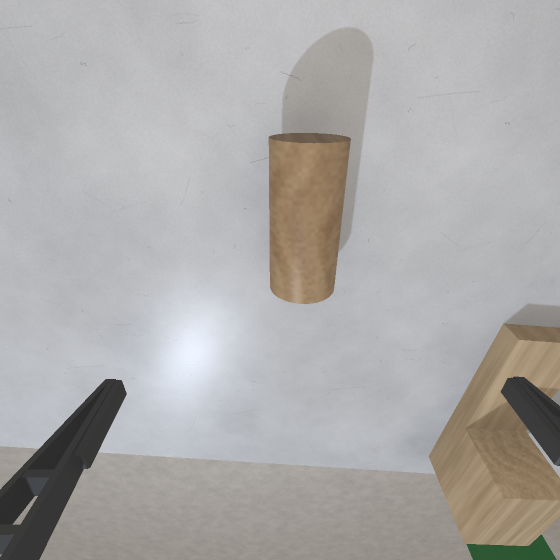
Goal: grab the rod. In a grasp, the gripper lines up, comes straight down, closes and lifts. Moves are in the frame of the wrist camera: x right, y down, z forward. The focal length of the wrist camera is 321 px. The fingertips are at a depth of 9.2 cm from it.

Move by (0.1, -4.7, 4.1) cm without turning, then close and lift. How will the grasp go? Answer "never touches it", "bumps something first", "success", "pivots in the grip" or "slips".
never touches it

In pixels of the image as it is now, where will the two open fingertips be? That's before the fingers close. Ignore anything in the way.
(176, 238) and (437, 237)

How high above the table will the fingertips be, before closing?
3.6 cm

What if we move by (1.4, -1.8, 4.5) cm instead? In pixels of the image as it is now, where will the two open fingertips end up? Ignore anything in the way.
(209, 309) and (463, 308)

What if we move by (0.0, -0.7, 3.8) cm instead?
(171, 336) and (438, 335)

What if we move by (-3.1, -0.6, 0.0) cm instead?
(16, 363) and (395, 361)

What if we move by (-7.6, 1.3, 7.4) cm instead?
(46, 363) and (255, 362)
